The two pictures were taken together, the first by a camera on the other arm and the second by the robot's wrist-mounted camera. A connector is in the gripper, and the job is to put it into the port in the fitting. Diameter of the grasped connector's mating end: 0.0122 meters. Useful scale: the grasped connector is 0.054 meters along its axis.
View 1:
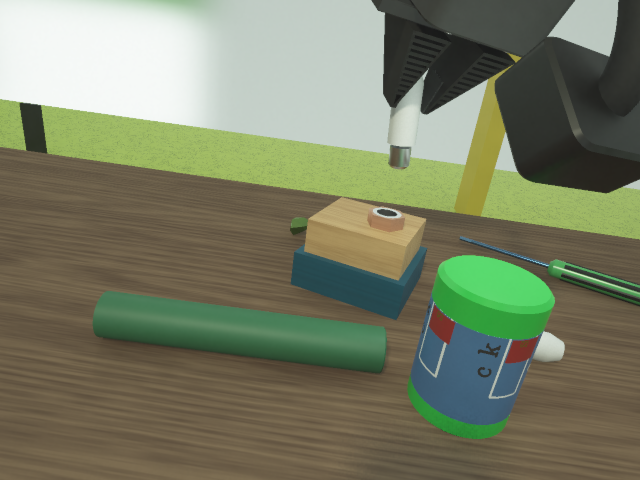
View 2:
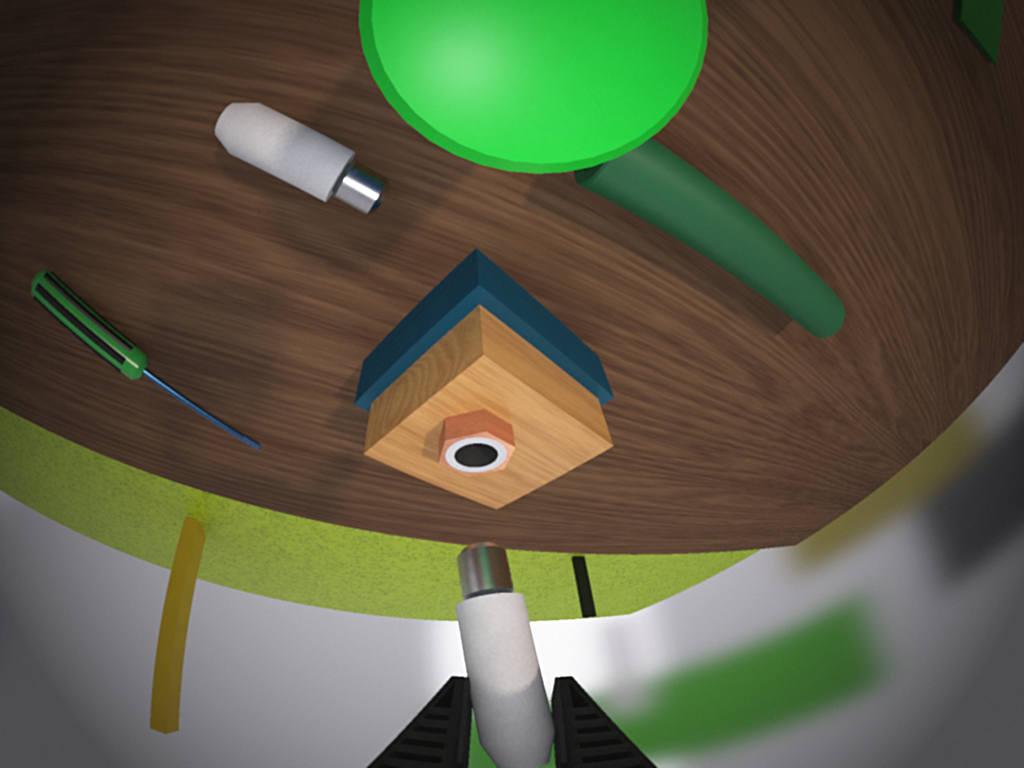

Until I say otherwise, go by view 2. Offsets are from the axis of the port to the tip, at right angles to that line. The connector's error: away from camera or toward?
Toward the camera.

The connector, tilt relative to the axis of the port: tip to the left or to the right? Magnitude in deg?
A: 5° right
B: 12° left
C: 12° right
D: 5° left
D

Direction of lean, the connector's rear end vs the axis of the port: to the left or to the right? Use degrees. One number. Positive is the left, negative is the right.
-5

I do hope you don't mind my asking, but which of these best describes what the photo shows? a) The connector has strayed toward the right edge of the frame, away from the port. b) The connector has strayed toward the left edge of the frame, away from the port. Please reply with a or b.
b

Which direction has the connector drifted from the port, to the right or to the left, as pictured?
It has drifted to the left.
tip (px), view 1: x=398, y=167
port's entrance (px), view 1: x=387, y=212
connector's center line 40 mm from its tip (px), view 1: x=407, y=95
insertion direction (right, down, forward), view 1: [-0.12, 0.90, 0.41]
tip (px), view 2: x=480, y=548
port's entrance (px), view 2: x=476, y=455
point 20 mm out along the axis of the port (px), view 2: x=480, y=519
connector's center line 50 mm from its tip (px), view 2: x=521, y=751
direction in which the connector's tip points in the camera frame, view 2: [-0.19, -0.71, 0.68]
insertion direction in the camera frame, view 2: [-0.11, -0.71, 0.69]
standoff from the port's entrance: 29 mm
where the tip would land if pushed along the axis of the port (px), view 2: x=473, y=453
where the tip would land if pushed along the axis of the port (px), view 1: x=388, y=213

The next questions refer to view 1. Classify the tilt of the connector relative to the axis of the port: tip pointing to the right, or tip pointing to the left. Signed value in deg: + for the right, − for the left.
4

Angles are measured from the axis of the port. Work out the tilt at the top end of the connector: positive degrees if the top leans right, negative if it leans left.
-4°

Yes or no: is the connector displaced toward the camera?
Yes

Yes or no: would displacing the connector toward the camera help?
No
